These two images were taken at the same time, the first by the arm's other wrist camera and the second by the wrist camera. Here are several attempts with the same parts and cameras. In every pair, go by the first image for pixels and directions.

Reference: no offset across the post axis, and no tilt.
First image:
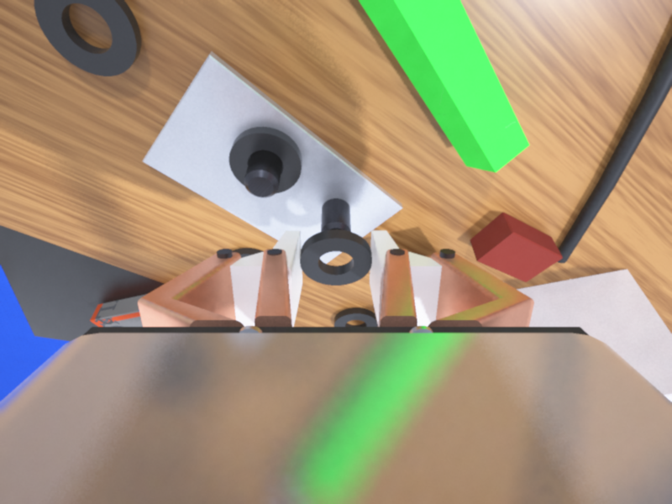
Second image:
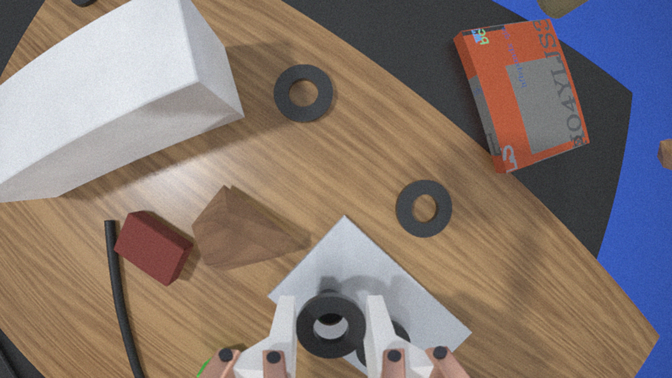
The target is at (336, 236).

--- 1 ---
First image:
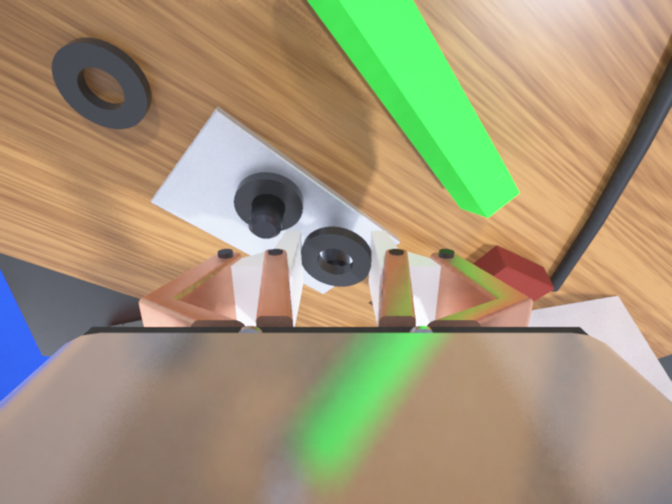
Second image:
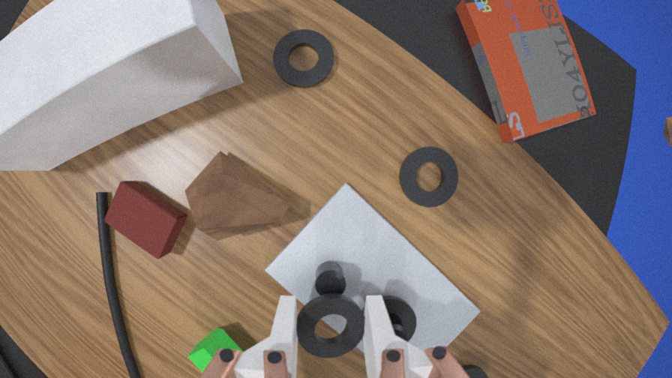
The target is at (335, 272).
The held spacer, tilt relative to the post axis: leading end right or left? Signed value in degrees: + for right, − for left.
10
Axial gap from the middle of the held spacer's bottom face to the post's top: 3.0 mm

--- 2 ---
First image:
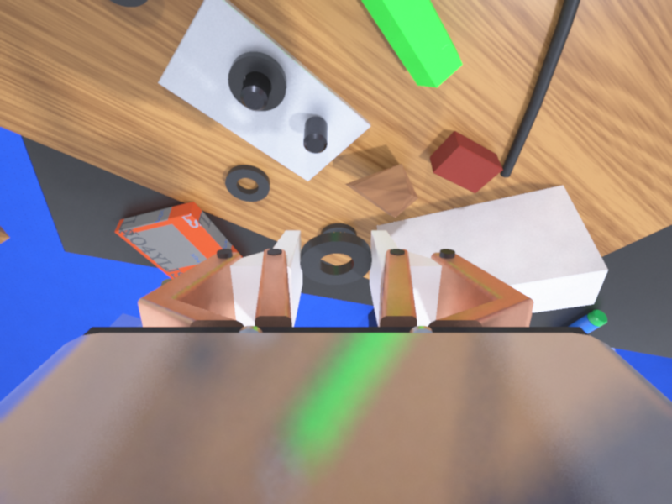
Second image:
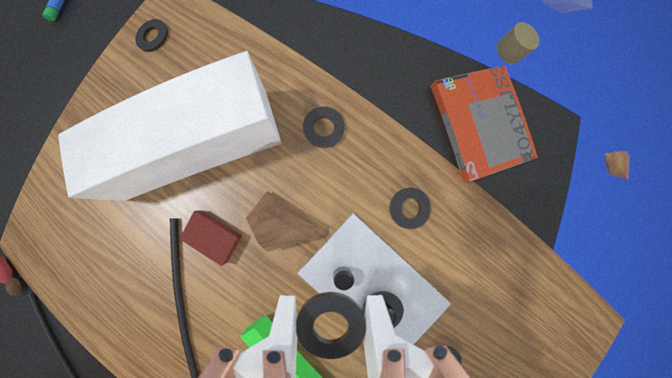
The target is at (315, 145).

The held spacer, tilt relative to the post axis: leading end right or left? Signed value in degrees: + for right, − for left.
-2
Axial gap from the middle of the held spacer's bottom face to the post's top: 69.3 mm

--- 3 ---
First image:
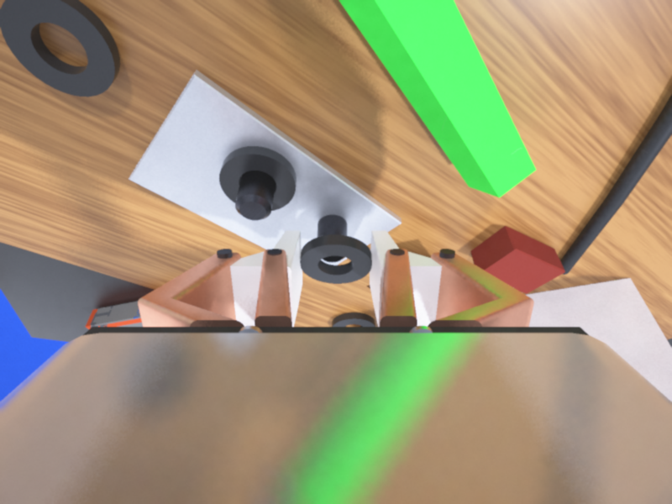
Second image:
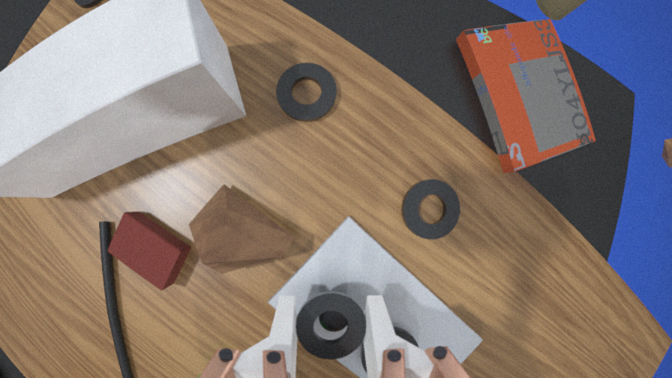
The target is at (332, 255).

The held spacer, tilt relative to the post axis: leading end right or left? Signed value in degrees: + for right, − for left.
2
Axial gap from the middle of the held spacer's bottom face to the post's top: 1.1 mm
